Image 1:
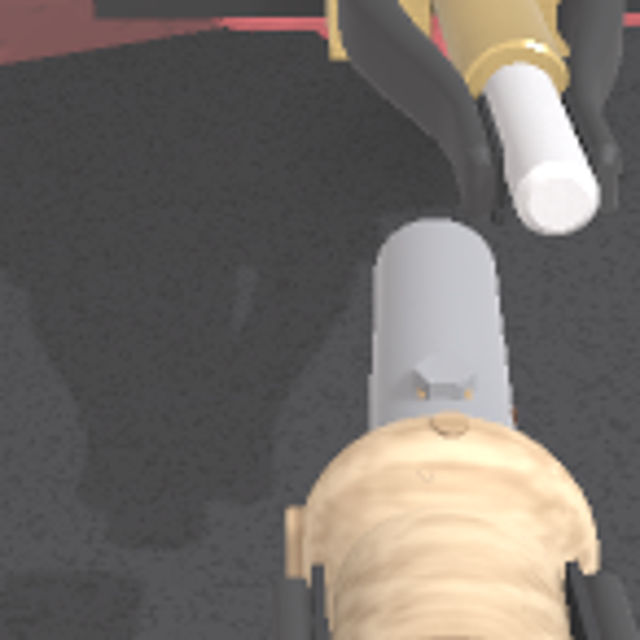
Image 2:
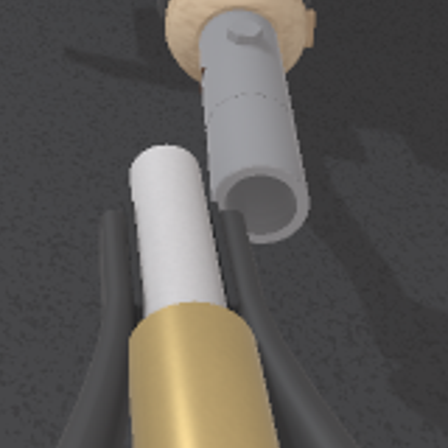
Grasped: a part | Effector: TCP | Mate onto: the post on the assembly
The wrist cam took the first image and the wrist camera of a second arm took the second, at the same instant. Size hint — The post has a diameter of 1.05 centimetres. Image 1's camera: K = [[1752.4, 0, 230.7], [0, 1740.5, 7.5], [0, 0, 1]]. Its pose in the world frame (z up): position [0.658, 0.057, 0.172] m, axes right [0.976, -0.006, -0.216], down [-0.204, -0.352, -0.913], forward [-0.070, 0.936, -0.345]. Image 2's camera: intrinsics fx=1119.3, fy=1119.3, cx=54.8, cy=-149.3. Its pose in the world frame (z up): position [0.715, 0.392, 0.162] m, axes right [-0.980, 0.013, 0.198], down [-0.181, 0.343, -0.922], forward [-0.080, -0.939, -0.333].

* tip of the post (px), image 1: [558, 203]
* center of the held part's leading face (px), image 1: [435, 271]
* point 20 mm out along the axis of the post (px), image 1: [588, 282]
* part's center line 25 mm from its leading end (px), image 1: [439, 378]
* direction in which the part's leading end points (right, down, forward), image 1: [0.09, -0.34, 0.94]
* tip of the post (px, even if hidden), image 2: [164, 168]
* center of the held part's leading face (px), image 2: [260, 205]
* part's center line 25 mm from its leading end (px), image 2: [247, 112]
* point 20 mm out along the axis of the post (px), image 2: [153, 94]
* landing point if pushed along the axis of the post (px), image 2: [262, 213]
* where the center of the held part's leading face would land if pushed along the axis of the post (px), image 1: [433, 263]
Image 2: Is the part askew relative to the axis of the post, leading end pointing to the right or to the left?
left
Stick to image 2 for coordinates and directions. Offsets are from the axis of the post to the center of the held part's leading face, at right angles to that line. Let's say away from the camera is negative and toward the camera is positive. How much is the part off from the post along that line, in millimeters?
-11.4 mm
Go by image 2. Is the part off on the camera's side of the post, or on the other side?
the other side
